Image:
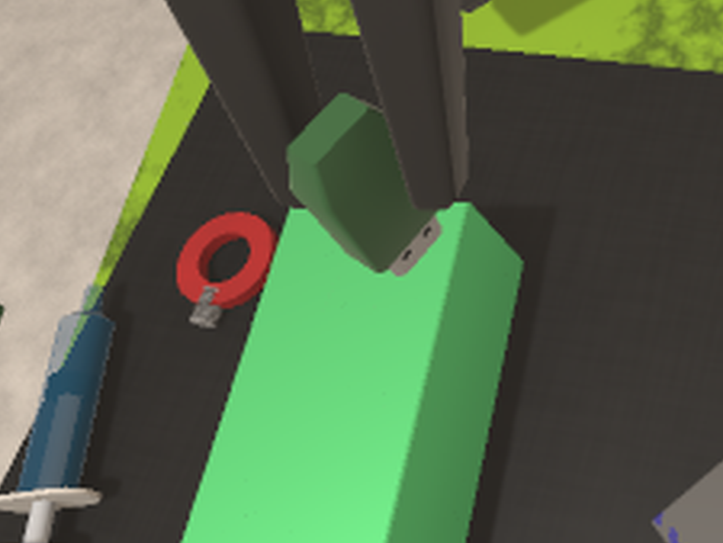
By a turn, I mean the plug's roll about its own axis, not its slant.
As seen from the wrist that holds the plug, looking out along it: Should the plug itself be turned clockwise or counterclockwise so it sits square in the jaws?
Counterclockwise
